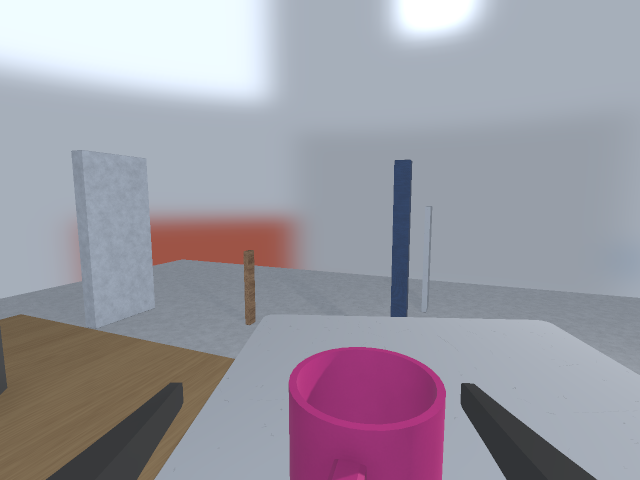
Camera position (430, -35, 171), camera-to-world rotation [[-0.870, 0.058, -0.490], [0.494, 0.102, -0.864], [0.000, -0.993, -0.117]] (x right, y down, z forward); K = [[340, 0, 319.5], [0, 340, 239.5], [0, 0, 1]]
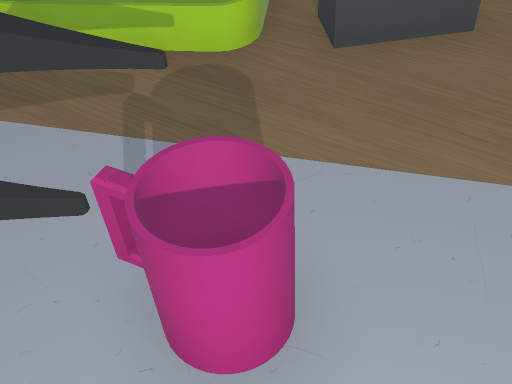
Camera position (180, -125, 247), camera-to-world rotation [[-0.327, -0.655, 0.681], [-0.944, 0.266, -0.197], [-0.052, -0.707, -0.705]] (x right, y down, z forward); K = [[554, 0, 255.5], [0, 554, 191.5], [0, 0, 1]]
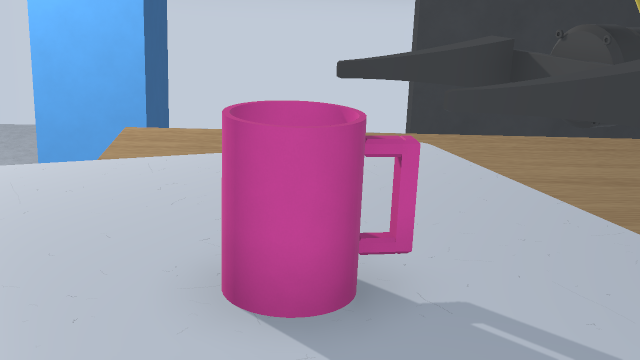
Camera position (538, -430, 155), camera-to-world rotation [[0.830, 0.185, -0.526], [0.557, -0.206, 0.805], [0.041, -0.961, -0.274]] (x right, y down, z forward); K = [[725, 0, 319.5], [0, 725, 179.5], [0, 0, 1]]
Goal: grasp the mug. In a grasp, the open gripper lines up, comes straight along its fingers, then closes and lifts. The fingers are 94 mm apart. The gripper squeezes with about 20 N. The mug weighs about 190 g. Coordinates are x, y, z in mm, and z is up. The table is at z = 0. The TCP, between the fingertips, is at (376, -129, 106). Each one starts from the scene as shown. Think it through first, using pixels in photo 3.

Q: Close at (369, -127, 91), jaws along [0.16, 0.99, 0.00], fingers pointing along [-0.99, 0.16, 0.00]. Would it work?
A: Open fingertips: (306, 124) and (429, 103)
Their height above the table: 91 mm
Way in: a finger hits the mug at (311, 127).
Answer: No.

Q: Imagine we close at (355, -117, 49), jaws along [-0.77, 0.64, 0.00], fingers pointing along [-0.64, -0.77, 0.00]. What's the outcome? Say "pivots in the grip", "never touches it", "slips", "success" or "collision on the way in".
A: Open fingertips: (328, 162) and (387, 213)
Their height above the table: 49 mm
Way in: clear.
The fingers overlap it by 26 mm from their tips.
Width at the pads: 12 mm
Once gripped, the pads press on it head-on.
Weight: about 190 g
Center of mass: (304, 213)
The pads can hold that.
Answer: success

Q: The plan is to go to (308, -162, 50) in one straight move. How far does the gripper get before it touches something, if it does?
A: Path of the gripper's tip: (385, 83) to (228, 186)
Height above the table: 106 mm to 50 mm
After 73 mm, a finger hits the mug at (317, 179).
Answer: About 73 mm
